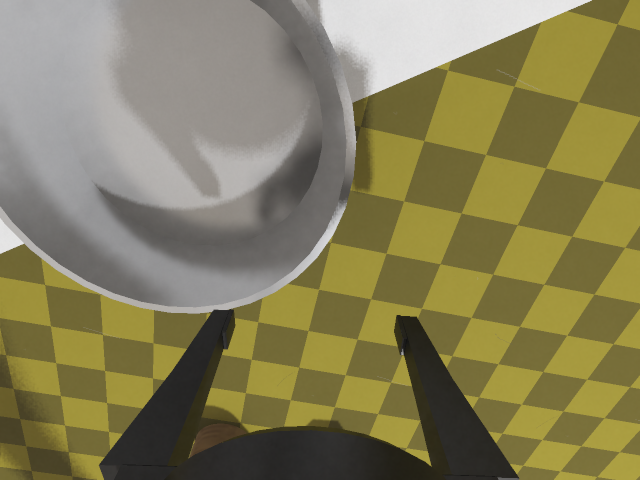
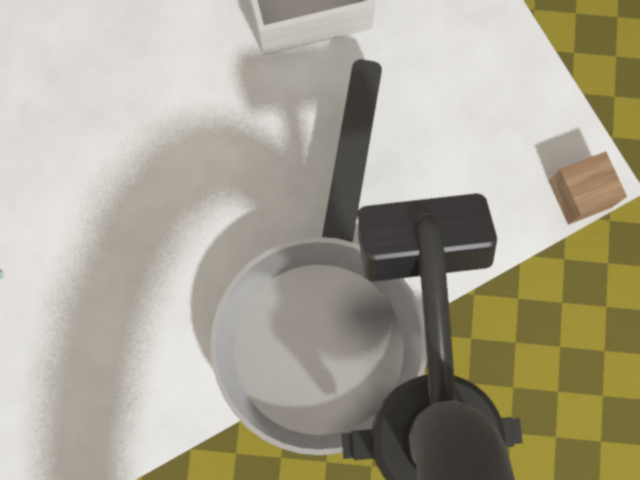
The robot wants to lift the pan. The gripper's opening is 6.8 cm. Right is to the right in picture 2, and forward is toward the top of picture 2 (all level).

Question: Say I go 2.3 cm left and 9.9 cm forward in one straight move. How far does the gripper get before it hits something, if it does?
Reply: All the way
